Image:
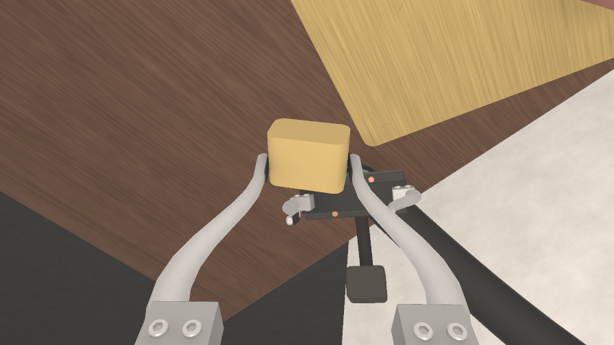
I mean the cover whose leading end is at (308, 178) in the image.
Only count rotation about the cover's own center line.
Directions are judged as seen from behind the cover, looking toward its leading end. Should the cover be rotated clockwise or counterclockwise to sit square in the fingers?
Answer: Counterclockwise
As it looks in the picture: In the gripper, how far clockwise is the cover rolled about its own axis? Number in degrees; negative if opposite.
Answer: +11
